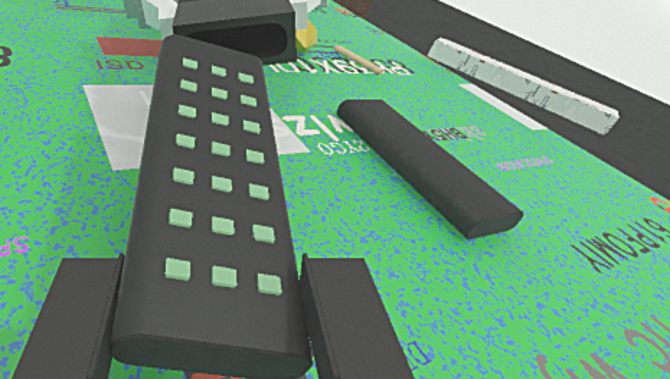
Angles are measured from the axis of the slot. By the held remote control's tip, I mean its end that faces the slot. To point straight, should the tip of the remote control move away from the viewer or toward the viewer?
away

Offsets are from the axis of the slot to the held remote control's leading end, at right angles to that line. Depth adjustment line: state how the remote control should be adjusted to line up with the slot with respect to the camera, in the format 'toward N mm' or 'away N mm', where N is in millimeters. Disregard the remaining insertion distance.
toward 2 mm

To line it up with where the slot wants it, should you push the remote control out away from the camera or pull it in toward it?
Pull in

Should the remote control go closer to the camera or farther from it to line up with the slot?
Closer

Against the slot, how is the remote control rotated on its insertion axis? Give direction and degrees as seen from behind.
Clockwise 25°

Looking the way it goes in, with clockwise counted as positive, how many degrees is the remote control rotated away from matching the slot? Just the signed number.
+25

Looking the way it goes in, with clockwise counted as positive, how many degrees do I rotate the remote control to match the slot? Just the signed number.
-25

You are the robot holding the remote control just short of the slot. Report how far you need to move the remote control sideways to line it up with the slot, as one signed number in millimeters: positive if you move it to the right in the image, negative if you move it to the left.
+10 mm

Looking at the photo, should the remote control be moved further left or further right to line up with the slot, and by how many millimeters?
Further right, 10 mm

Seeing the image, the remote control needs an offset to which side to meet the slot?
The right

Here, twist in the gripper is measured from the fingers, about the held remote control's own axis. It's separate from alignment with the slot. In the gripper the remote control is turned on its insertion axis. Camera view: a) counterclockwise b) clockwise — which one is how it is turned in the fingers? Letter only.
b

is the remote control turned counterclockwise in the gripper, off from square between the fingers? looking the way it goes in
no

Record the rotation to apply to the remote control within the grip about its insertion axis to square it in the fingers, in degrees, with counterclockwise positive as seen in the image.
+18°
